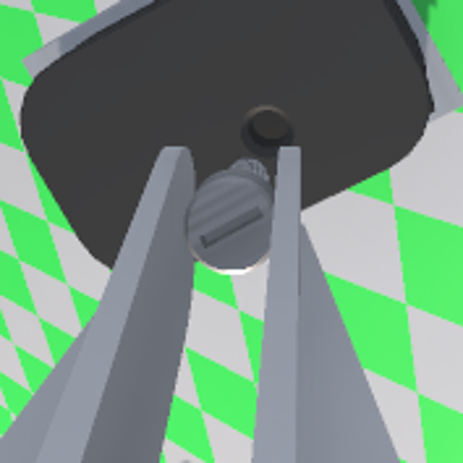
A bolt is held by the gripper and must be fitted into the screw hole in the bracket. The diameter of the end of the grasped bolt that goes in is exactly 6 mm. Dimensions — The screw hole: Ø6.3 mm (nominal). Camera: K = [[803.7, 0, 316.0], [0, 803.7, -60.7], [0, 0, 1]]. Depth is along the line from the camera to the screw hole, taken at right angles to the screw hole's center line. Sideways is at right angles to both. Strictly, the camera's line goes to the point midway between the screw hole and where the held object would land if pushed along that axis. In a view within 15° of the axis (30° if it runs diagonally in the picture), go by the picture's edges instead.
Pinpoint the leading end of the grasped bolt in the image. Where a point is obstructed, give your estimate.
[247, 177]
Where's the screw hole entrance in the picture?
[267, 131]
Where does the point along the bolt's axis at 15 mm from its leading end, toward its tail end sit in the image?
[237, 208]
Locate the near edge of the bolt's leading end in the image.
[255, 159]
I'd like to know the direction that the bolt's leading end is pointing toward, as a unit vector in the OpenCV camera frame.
[0.00, 0.04, 1.00]
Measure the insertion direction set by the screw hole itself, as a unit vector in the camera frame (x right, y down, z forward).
[0.09, -0.13, 0.99]
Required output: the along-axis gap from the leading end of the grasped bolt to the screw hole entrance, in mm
11.7
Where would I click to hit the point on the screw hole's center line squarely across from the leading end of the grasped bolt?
[255, 162]
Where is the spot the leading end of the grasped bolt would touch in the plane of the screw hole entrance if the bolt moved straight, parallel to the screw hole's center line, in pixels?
[260, 146]
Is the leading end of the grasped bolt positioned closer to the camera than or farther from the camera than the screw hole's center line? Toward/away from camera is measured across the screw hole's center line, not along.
Farther
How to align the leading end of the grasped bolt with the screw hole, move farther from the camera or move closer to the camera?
Closer
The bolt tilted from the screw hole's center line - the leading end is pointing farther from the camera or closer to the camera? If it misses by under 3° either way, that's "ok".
Farther
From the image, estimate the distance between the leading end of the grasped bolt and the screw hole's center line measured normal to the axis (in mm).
2.7
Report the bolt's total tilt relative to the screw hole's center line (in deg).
11
